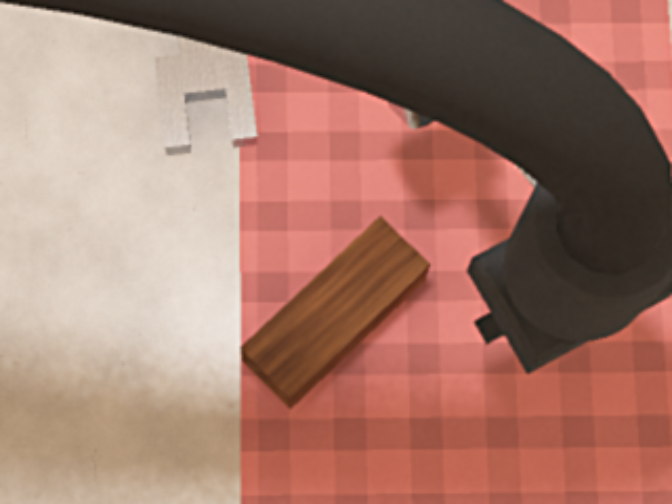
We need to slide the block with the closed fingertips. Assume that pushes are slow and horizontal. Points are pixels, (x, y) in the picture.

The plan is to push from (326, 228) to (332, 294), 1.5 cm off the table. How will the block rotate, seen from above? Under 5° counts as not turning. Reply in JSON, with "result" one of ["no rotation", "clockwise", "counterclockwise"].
{"result": "clockwise"}
